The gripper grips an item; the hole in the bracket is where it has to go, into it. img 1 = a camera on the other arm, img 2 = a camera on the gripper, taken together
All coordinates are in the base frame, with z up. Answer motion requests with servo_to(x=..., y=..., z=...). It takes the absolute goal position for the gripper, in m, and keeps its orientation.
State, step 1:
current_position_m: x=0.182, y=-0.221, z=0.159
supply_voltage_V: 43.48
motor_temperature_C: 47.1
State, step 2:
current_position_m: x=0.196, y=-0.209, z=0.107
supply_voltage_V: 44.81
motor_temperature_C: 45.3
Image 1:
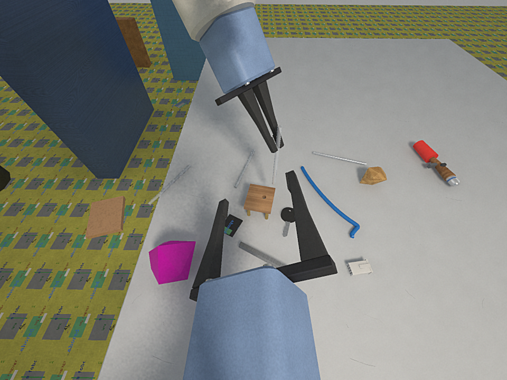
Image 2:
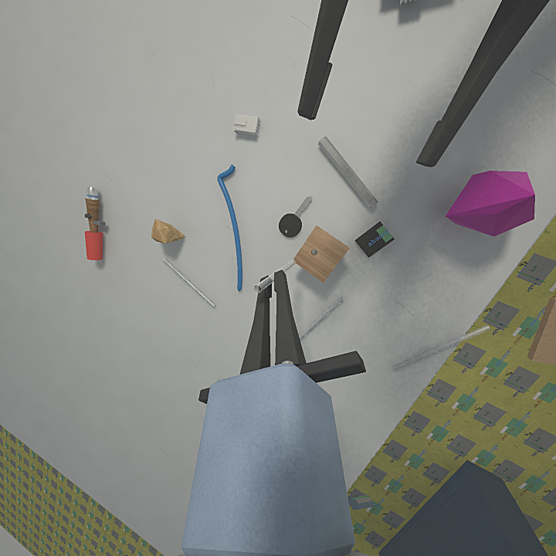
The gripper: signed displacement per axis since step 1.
x=0.014, y=0.012, z=-0.052
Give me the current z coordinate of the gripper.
0.107 m
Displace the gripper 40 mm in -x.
servo_to(x=0.156, y=-0.209, z=0.107)
